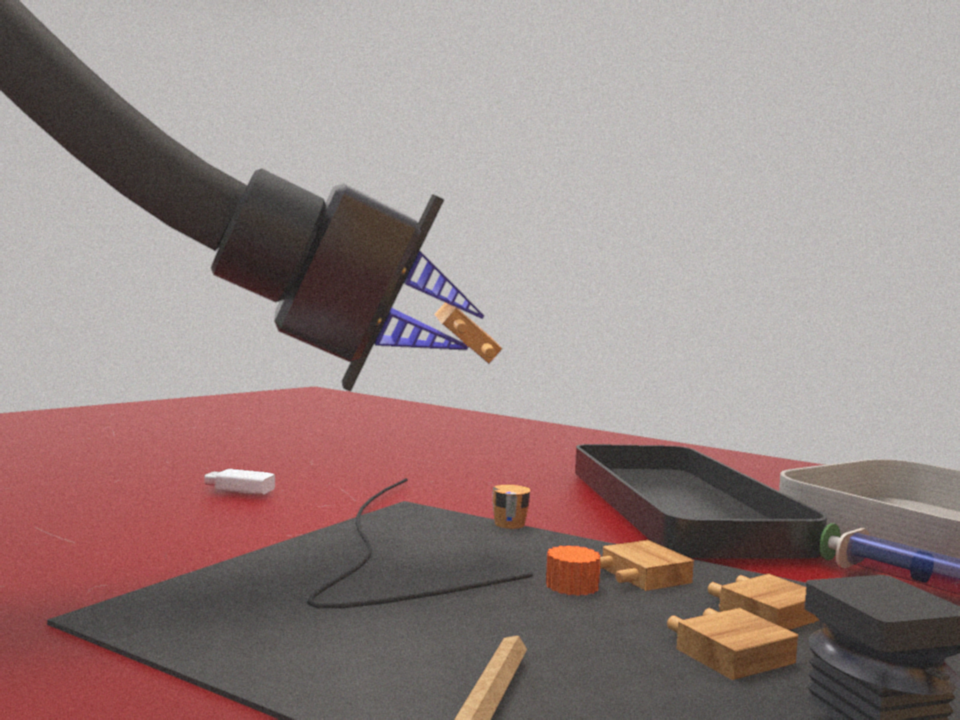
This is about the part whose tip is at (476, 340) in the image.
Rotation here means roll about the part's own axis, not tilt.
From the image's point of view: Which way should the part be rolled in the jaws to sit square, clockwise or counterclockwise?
counterclockwise
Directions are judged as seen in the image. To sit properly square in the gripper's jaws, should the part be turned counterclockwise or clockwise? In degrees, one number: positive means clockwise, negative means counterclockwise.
-15.3
